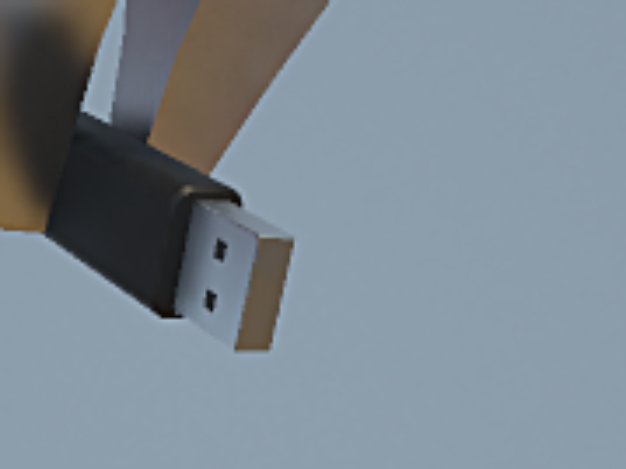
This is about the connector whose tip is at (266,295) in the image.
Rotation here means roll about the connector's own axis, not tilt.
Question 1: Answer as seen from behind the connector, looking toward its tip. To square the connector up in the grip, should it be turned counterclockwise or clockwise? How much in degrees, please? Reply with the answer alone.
4° counterclockwise
